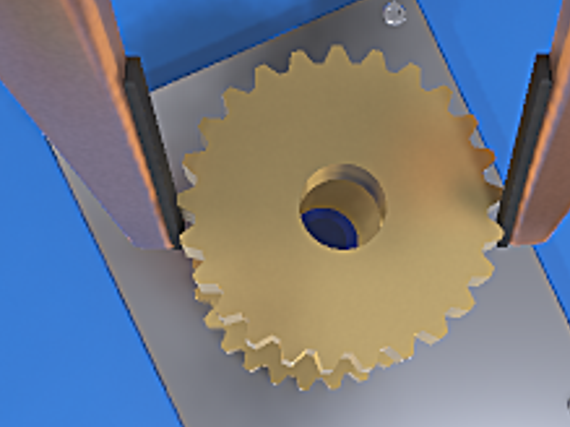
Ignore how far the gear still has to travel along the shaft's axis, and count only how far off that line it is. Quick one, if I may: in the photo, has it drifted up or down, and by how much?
Up, 2.0 mm
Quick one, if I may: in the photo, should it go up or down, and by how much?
Down, 2.0 mm
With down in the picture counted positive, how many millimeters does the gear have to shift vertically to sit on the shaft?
2.0 mm
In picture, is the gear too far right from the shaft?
Yes
